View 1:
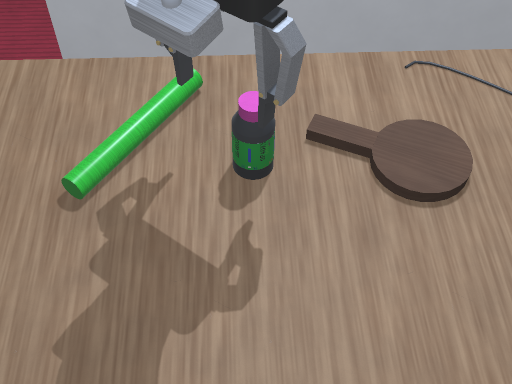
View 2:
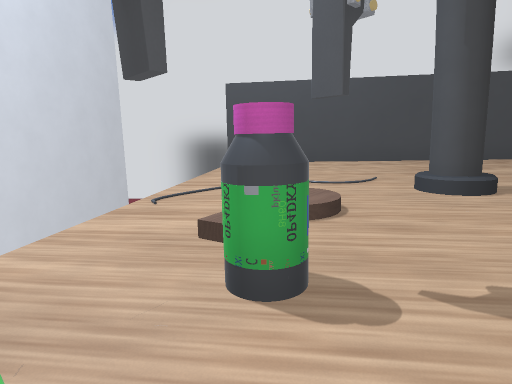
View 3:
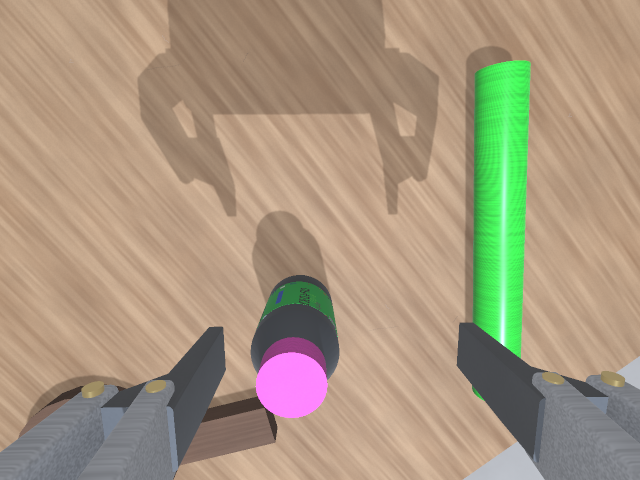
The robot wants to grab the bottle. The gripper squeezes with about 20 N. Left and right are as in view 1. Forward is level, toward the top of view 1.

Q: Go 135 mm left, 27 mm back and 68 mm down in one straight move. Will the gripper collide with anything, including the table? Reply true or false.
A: false
